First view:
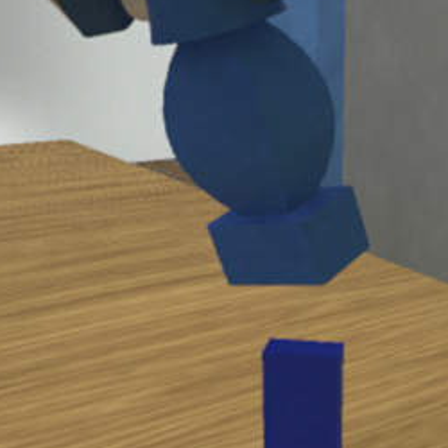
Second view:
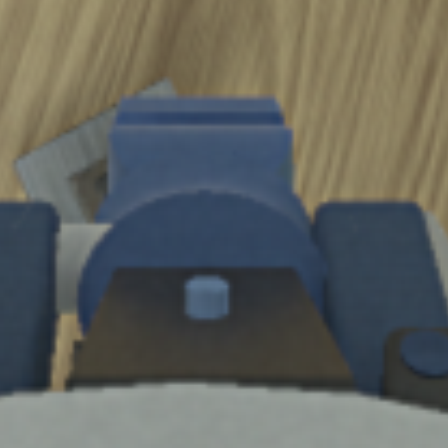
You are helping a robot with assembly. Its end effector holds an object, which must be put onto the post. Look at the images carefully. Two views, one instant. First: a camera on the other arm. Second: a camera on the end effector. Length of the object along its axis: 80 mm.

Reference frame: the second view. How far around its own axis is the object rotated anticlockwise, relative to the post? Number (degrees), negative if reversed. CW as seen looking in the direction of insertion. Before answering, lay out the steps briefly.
Across its leading end, its midline runs from [118, 153] to [279, 153]
Matched to the post, that would run from [126, 190] to [270, 116]
So it's rolled about 27° clockwise
=> -27

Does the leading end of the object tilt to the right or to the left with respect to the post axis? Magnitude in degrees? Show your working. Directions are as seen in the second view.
Leading end at [198, 153]
50 mm back along its center line: [204, 283]
If it were straight, that would be at [317, 151]
The difference has a component of 108.5 px to the left
At about 10.6 px/mm, that's 108.5 / 10.6 = 10.2 mm
Its tail end leans asin(10.2 / 50) = 12° that way, so its leading end points to the right
=> right, 12 deg

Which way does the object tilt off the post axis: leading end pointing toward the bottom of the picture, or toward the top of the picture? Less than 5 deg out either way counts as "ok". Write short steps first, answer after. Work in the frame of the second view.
Leading end at [198, 153]
50 mm back along its center line: [204, 283]
If it were straight, that would be at [317, 151]
The difference has a component of 132.1 px toward the bottom of the picture
At about 11.69 px/mm, that's 132.1 / 11.69 = 11.3 mm
Its tail end leans asin(11.3 / 50) = 13° that way, so its leading end points toward the top of the picture
=> up

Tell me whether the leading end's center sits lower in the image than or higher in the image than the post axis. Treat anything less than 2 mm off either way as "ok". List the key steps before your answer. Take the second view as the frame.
Leading end at [198, 153], post at [216, 195]
Gap along the axis ≈ 11.6 mm
Pushed straight on, it lands at [180, 154]
Its miss has a component of 41.5 px toward the top of the picture
Scale that way ≈ 7.7 px/mm
Offset = 41.5 / 7.7 = 5.4 mm
=> higher

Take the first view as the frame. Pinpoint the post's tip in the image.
[303, 347]

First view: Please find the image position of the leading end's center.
[299, 266]

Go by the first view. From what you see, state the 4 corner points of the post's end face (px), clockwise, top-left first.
[269, 337], [343, 342], [339, 357], [261, 352]

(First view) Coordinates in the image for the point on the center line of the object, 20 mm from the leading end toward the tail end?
[261, 151]

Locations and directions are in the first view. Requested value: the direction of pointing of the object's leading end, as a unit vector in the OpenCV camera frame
[0.24, 0.86, 0.45]

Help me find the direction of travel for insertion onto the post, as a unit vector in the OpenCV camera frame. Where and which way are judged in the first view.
[-0.05, 0.92, 0.38]

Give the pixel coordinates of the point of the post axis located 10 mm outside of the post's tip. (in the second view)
[233, 197]

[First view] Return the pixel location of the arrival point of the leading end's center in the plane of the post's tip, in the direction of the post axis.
[299, 331]
